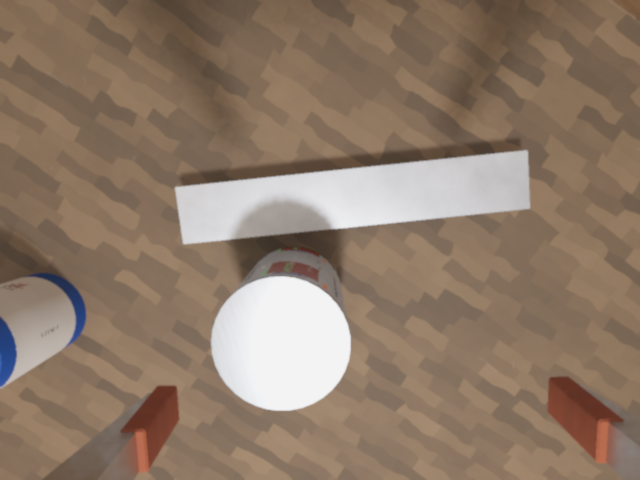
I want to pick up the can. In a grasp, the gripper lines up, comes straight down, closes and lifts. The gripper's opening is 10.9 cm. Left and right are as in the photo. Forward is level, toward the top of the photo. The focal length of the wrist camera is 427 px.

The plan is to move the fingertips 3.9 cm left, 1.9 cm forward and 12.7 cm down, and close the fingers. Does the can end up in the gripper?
No

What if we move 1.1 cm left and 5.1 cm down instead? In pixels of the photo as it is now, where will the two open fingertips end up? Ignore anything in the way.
(193, 340) and (456, 334)

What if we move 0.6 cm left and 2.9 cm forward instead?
(155, 307) and (534, 298)

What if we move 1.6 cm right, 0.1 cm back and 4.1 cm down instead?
(255, 350) and (533, 344)

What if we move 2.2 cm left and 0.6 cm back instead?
(104, 422) and (469, 414)

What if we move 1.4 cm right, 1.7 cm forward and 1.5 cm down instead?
(233, 329) and (569, 321)

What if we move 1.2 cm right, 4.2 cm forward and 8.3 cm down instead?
(258, 231) and (488, 225)

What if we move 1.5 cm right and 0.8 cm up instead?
(224, 417) and (617, 408)
